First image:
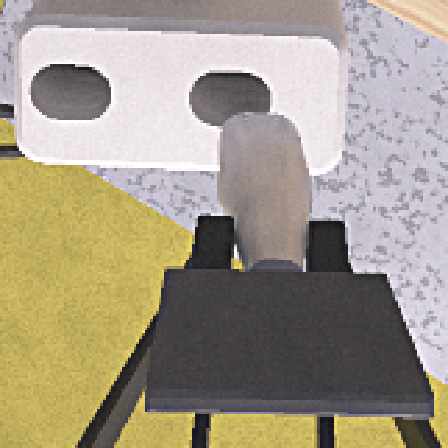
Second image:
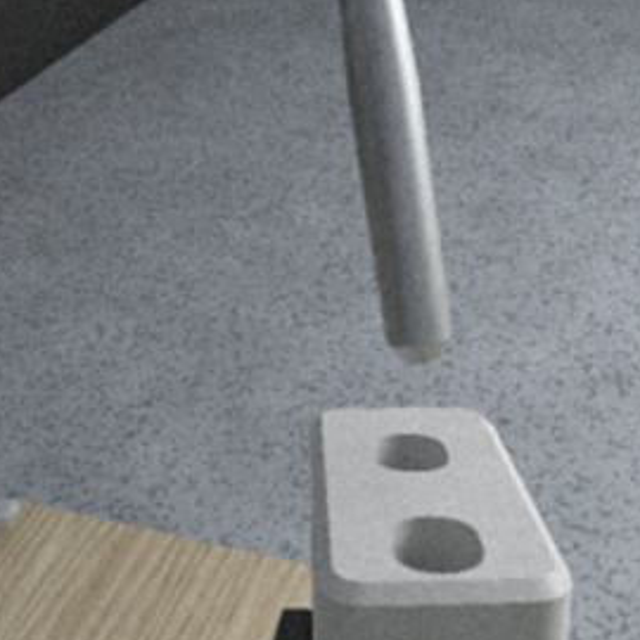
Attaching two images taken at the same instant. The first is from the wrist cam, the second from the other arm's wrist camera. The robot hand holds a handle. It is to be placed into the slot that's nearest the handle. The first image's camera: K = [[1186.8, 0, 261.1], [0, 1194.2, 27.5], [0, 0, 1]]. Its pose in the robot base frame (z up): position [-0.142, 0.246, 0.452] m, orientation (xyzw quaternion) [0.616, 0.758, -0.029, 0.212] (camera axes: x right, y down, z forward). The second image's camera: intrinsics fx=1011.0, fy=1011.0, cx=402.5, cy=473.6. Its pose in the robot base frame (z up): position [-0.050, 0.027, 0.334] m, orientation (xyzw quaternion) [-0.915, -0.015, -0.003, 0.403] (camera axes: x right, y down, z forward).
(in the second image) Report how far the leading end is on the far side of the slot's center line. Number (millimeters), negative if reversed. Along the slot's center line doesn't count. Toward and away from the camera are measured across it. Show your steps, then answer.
The second image: leading end at (421, 356), slot at (410, 452)
The first image: leading end at (258, 135), slot at (230, 99)
Let g be the gap along the axis, d the offset away from the second image's camera, and s the offset to the right in the second image
s ≈ 1.3 mm
In the second image it looks 17.0 mm out along the axis: 0.93 g + 0.36 d = 17.0
In the first image it looks 7.0 mm across the axis (right is positive): 1.0 d - 0.02 s = 7.0
Solving: g = 15.6 mm, d = 7.0 mm
Answer: 7.0
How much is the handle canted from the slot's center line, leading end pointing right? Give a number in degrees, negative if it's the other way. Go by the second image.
10
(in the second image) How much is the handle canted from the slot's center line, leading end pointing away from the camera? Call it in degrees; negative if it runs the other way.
-1
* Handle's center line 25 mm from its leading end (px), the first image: (262, 163)
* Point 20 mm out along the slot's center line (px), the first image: (225, 132)
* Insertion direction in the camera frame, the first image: [0.02, -0.29, 0.96]
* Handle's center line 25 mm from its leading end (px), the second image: (400, 213)
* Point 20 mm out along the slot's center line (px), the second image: (413, 342)
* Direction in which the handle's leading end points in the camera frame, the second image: [0.15, 0.92, 0.36]
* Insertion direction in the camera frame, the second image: [-0.03, 0.92, 0.39]
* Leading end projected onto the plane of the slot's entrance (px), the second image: (418, 438)
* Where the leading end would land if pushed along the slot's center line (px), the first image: (260, 109)
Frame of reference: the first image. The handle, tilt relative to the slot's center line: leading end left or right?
Left
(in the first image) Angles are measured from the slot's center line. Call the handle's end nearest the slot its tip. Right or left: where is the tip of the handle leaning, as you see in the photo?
left
